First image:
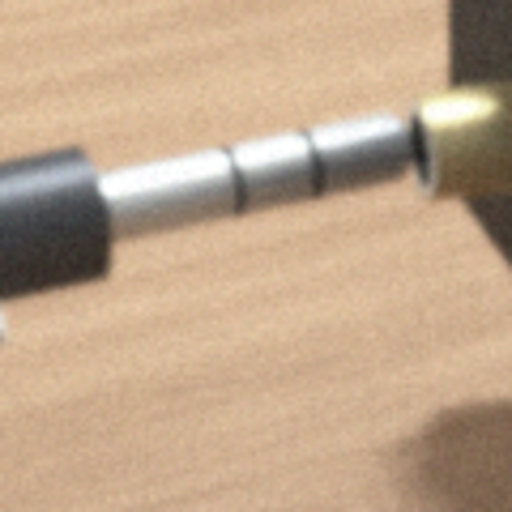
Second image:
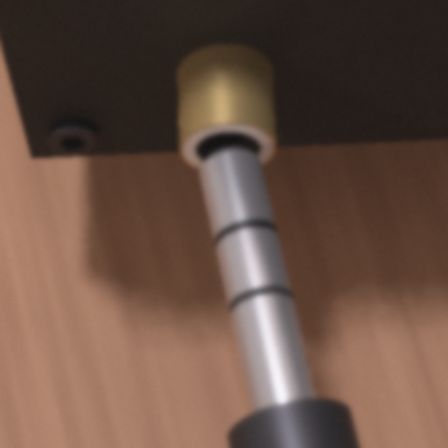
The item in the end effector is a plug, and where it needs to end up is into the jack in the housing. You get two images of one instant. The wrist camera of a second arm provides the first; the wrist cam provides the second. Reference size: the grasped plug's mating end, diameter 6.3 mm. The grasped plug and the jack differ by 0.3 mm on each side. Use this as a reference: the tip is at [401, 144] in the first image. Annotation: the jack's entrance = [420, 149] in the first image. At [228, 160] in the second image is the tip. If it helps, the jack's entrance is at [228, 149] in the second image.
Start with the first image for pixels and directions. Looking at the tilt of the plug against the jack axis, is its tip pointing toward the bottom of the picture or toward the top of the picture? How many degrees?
4 degrees up
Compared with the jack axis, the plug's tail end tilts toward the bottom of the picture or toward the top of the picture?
Down
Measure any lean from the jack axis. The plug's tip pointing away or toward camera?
away
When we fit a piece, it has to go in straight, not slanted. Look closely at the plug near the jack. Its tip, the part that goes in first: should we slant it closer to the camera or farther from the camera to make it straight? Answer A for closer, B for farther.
A
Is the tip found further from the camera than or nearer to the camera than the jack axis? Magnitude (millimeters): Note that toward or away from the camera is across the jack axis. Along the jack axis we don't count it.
0.3 mm nearer
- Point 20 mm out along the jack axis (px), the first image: [205, 180]
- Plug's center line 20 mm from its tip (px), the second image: [267, 332]
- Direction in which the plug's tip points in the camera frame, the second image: [-0.19, -0.89, 0.40]
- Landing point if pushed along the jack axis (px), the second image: [227, 145]
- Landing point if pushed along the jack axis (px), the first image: [420, 142]
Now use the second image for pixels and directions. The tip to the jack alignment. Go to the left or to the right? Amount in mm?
0.0 mm
